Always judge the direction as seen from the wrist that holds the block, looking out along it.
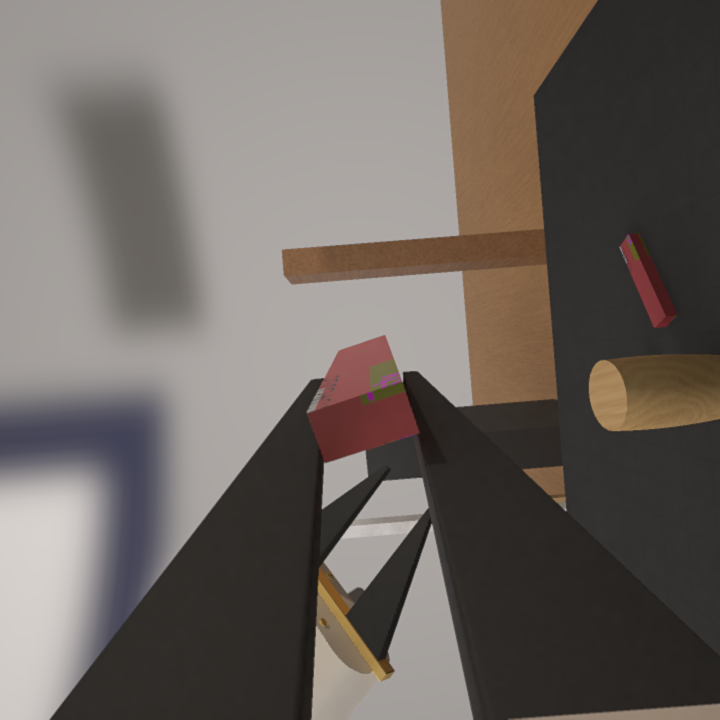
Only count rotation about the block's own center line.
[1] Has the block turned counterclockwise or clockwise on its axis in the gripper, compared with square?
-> Counterclockwise
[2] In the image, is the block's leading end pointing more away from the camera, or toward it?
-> Away
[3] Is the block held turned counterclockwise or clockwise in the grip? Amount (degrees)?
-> Counterclockwise, 14°
